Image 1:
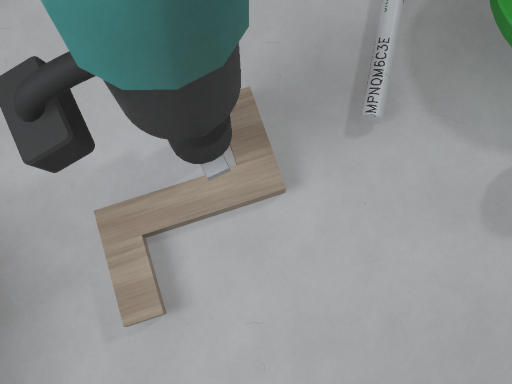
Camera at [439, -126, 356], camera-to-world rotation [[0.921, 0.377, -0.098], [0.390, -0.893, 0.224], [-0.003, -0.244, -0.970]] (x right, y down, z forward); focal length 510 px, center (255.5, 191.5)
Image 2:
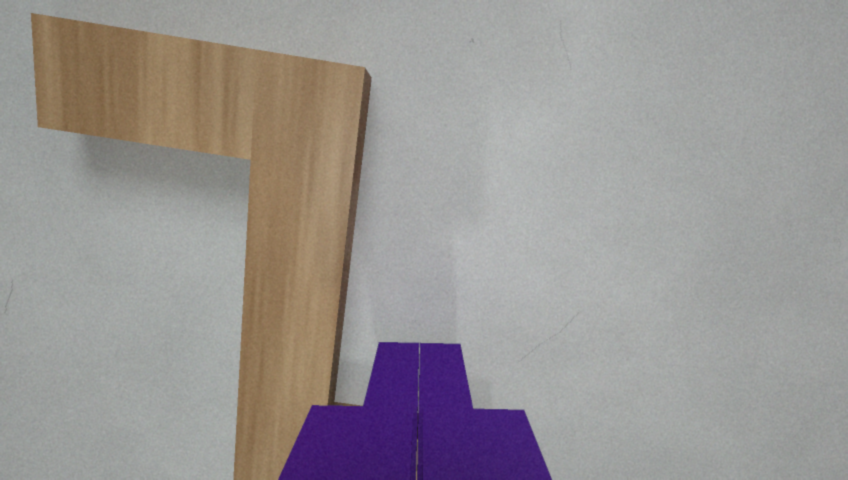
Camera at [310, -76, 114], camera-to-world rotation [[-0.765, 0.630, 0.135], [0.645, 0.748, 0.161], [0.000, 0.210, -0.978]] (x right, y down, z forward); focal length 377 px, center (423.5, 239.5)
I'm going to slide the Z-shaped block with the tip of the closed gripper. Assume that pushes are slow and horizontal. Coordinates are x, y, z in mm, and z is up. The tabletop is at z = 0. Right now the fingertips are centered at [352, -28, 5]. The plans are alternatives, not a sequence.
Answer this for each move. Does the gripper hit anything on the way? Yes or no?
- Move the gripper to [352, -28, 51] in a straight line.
No
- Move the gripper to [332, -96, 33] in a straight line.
No
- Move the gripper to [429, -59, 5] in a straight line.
Yes
